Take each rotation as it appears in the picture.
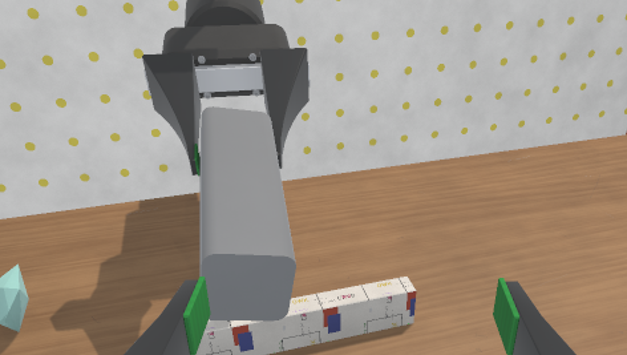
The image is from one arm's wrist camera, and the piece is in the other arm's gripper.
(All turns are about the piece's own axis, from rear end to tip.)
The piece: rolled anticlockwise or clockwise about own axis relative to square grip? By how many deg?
Clockwise, 10°
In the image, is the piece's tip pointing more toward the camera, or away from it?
Toward
